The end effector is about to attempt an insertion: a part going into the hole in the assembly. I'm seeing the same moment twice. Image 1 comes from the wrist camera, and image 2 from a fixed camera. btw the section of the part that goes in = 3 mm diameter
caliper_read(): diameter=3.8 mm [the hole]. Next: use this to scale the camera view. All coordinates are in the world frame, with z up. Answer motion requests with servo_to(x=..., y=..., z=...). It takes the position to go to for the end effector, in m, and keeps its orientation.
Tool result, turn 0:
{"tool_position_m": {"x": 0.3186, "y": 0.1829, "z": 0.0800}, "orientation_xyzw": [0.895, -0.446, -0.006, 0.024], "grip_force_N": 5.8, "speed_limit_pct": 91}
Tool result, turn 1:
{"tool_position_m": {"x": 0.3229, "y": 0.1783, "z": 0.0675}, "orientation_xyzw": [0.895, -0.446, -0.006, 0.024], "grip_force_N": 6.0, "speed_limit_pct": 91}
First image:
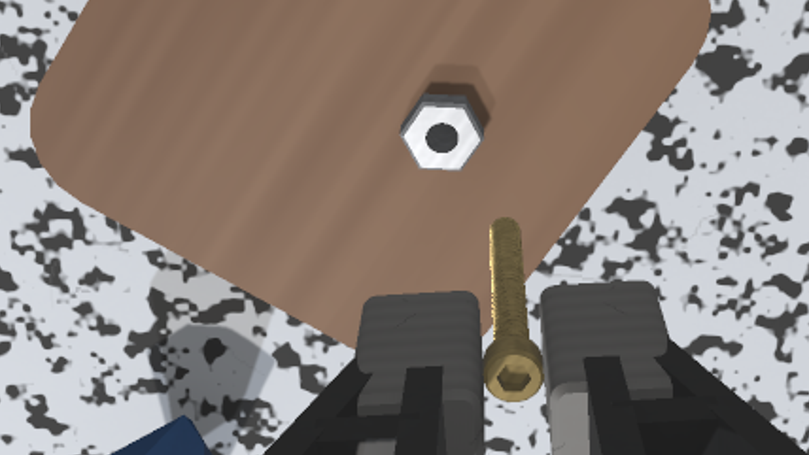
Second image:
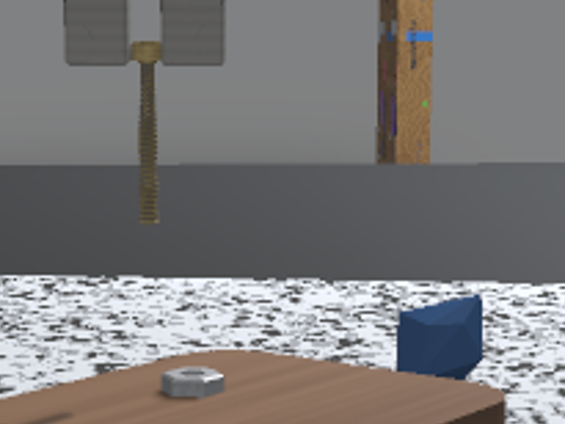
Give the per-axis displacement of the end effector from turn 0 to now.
{"x": 0.0043, "y": -0.0046, "z": -0.0125}
